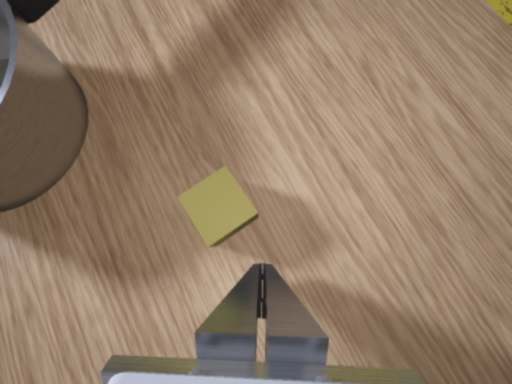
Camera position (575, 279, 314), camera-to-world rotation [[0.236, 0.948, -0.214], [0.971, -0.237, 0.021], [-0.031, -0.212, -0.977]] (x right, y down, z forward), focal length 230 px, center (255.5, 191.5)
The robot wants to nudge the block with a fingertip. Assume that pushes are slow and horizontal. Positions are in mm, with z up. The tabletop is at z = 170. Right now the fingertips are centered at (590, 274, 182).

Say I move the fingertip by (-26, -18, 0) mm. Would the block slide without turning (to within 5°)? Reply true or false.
false
